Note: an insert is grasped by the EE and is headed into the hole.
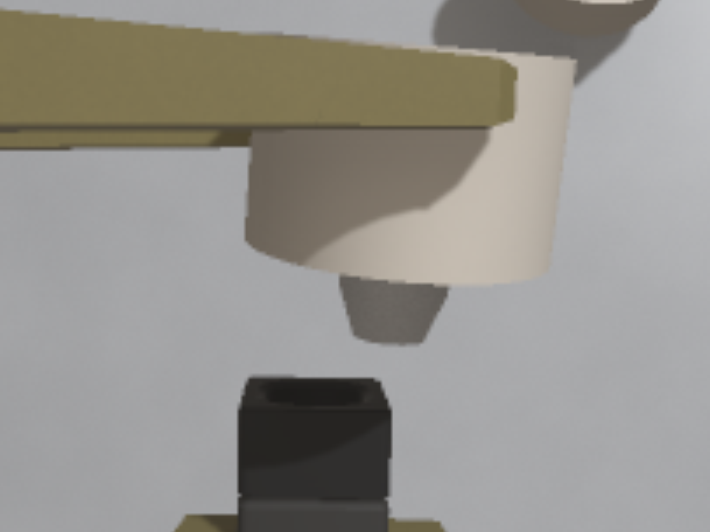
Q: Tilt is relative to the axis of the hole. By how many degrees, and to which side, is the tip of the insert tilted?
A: 4° to the left

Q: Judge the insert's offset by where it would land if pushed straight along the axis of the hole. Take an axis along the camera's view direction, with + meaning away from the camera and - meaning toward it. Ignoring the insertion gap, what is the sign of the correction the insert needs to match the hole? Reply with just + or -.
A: +

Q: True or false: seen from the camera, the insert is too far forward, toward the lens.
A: True

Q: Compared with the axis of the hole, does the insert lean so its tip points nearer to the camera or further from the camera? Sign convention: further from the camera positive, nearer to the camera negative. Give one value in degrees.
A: 6

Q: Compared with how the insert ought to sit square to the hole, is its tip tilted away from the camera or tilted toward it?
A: Away from the camera
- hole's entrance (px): (314, 391)
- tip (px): (387, 332)
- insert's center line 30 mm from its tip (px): (414, 55)
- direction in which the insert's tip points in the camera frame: [-0.08, 0.97, 0.24]
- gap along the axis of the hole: 10.0 mm
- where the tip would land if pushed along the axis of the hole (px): (385, 421)
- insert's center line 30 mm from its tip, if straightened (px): (395, 55)
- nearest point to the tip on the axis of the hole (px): (316, 313)
